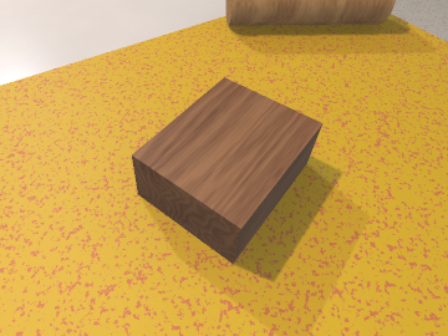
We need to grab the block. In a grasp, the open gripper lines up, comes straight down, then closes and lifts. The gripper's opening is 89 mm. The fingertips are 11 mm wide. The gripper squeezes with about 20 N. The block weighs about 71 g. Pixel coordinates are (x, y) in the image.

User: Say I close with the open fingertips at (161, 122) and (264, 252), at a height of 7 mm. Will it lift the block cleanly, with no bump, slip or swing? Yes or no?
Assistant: Yes
